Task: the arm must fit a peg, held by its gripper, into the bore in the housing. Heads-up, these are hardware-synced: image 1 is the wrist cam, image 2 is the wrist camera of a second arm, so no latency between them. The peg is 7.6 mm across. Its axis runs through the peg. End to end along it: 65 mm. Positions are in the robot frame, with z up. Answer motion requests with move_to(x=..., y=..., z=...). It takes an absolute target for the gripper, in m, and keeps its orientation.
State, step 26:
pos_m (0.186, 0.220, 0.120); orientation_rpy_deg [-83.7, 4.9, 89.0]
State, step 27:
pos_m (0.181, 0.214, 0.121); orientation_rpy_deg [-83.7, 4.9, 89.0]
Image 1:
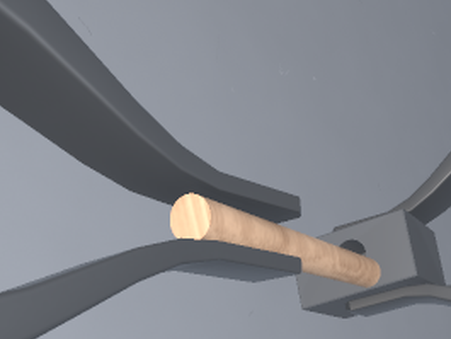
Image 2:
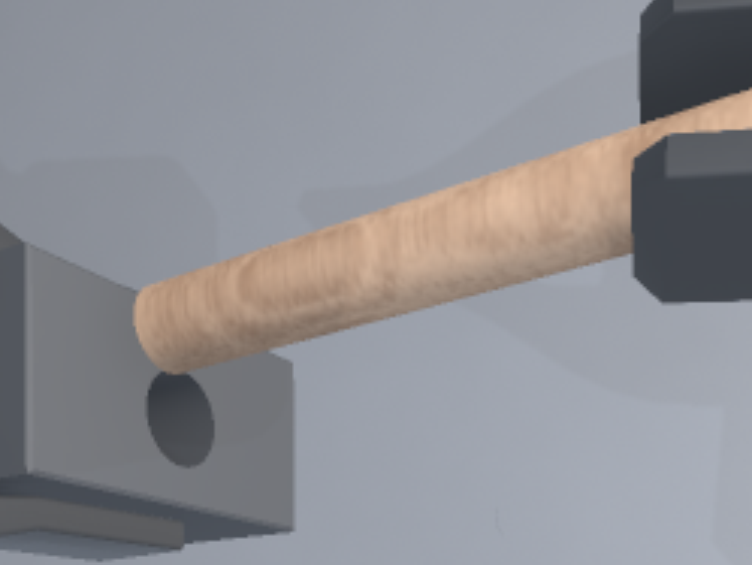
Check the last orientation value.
[-83.7, 4.9, 89.0]

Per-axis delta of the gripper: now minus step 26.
(-0.005, -0.006, 0.001)

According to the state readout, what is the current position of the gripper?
(0.181, 0.214, 0.121)
